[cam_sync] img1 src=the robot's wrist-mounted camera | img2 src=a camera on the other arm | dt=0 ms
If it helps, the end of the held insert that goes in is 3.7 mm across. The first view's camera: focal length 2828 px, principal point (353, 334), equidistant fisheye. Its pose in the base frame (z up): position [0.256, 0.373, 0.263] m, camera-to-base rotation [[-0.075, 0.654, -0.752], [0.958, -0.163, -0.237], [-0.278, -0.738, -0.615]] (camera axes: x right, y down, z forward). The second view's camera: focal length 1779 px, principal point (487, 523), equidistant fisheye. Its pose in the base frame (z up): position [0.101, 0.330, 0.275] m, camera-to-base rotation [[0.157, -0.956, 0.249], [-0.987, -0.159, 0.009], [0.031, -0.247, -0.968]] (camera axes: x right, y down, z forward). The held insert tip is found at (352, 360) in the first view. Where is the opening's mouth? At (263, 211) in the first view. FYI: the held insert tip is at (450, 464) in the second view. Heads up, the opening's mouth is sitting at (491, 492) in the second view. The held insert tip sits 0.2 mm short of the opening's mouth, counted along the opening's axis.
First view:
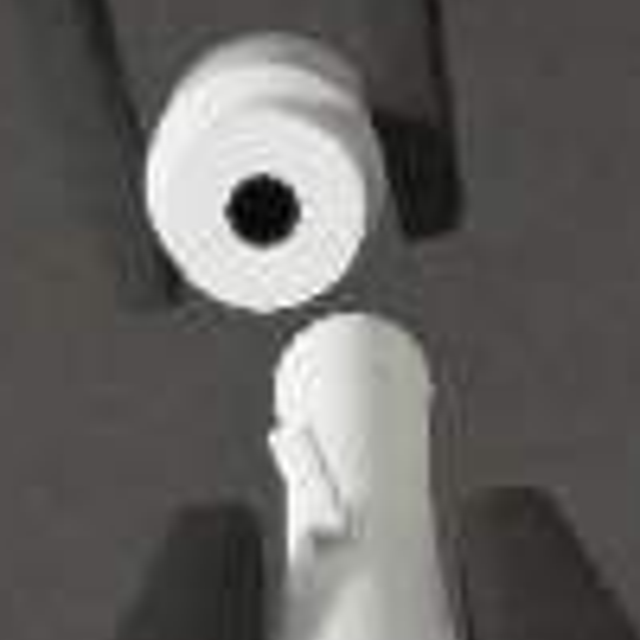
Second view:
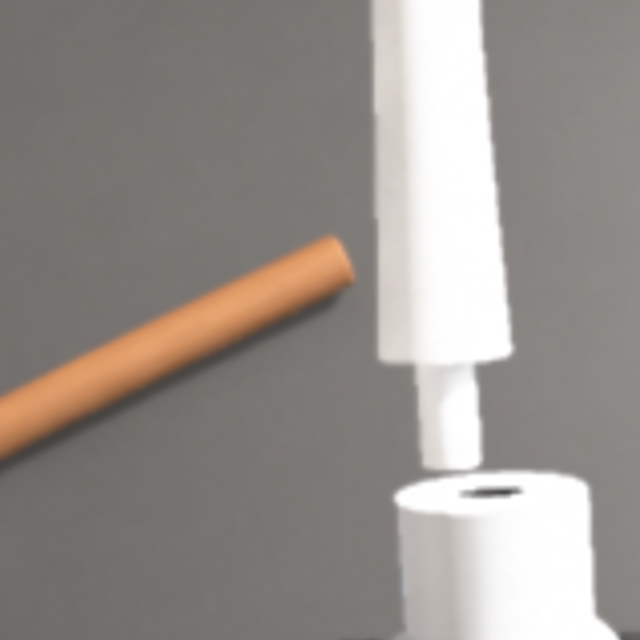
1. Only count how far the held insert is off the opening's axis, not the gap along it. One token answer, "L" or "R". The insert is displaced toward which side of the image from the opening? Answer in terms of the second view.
L
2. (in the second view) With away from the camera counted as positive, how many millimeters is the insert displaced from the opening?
9.8 mm
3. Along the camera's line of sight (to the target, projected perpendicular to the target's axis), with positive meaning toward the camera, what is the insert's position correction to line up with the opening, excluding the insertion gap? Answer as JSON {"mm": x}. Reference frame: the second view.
{"mm": 9.8}
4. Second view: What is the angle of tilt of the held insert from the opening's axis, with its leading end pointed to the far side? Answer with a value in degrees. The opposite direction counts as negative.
0
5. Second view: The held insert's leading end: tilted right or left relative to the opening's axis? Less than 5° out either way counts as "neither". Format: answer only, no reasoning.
neither
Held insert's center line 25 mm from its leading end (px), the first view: (358, 473)
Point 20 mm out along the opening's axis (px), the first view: (255, 279)
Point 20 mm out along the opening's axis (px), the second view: (473, 160)
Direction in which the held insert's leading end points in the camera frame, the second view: [0.05, 0.98, 0.20]
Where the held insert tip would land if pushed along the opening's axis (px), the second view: (450, 466)
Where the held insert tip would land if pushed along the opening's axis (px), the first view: (352, 359)
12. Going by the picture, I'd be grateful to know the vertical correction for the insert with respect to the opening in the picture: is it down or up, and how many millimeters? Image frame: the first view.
Up, 8.7 mm
